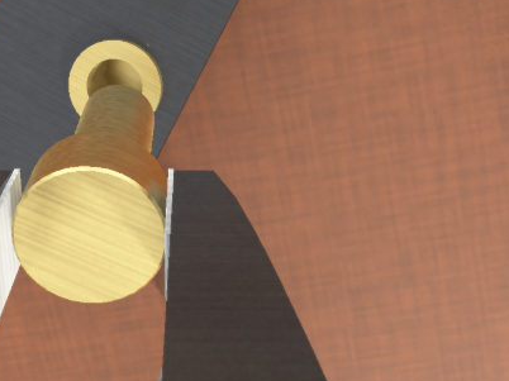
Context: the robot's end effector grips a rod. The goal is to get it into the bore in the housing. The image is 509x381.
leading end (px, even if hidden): [119, 115]
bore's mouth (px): [114, 87]
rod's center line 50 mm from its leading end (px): [96, 211]
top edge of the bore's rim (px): [113, 58]
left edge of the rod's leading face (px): [92, 116]
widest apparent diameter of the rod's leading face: 55 px
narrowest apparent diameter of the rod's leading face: 50 px
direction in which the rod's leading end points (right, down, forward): [0.00, -0.38, 0.92]
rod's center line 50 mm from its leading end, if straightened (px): [67, 168]
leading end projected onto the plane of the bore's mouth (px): [149, 85]
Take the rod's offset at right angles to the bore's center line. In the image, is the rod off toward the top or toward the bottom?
Top
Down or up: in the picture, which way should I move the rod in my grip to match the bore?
down
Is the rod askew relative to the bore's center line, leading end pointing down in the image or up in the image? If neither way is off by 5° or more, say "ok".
up
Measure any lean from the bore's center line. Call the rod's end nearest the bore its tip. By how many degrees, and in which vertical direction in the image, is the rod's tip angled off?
10° up
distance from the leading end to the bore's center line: 0.0109 m
